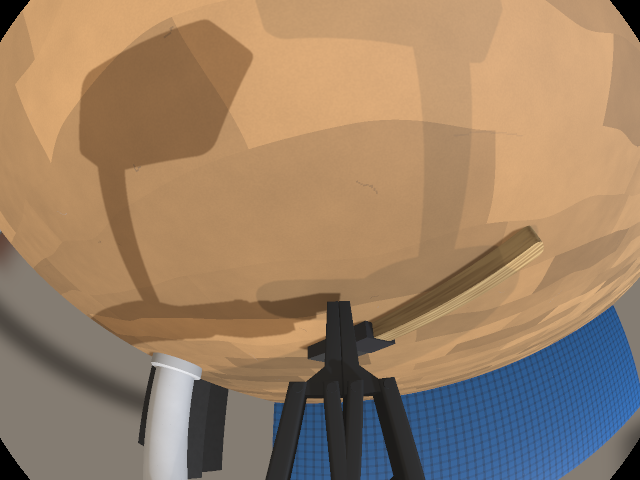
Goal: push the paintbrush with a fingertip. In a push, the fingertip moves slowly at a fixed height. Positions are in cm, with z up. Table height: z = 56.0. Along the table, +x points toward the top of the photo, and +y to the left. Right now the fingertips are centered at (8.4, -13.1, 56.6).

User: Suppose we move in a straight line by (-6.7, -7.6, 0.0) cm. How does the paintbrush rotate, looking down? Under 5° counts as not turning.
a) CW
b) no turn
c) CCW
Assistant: c

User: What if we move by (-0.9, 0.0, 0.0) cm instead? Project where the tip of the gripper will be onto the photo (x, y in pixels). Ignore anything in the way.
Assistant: (336, 316)

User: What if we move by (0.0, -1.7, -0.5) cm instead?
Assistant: (365, 301)

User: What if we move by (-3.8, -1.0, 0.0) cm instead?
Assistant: (348, 332)

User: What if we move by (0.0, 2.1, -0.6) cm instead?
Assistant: (300, 299)
